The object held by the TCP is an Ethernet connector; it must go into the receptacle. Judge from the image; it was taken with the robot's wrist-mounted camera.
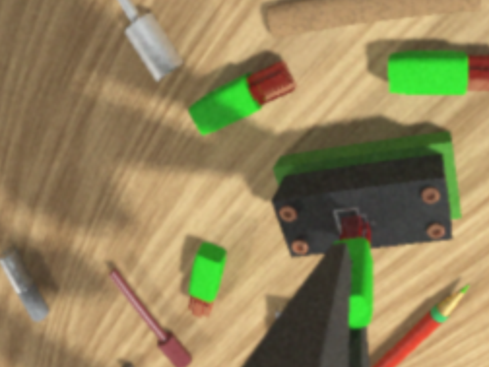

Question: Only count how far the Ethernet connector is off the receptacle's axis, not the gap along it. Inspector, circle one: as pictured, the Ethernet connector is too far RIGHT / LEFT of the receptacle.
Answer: Right
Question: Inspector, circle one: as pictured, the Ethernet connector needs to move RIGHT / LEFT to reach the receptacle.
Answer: Left
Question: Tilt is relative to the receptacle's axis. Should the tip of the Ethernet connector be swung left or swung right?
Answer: It should be swung right.
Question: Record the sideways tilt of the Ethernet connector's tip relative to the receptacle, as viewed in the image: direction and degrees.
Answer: Left, 5°
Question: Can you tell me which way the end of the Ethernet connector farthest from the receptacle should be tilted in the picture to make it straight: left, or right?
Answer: Left
